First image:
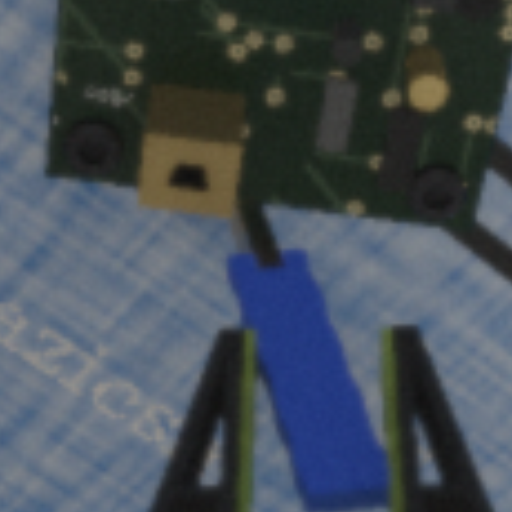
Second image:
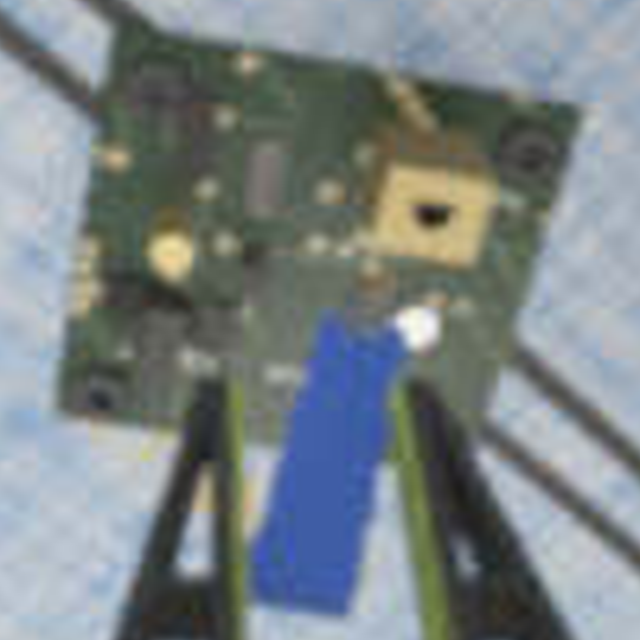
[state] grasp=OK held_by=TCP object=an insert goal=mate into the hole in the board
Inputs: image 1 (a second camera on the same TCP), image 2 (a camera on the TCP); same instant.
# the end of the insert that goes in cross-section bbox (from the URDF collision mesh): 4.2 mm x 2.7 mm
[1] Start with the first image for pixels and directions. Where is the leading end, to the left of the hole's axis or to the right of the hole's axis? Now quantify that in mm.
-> right, 6.3 mm
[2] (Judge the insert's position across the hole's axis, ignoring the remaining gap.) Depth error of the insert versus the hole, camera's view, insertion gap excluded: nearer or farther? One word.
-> nearer
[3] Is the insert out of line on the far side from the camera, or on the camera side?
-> On the camera side, 2.5 mm.
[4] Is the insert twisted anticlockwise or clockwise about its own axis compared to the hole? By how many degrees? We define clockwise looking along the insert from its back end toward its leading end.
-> Unclear from this view: somewhere between 5.0° clockwise and 26.0° anticlockwise. A closer look or another angle would help.
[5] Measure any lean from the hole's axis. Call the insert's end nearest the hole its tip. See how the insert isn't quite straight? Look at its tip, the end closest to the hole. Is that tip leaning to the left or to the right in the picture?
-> Left
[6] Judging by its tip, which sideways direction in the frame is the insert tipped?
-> Left
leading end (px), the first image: (245, 205)
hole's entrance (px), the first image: (189, 176)
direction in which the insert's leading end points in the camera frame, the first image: [-0.18, -0.62, 0.77]
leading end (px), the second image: (377, 277)
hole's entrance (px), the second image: (432, 216)
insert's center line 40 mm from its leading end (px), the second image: (314, 529)
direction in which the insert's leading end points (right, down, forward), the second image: [0.22, -0.44, 0.87]
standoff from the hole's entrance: 9.5 mm
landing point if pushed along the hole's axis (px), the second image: (367, 231)
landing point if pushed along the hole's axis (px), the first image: (247, 161)
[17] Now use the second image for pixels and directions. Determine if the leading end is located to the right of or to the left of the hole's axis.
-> left
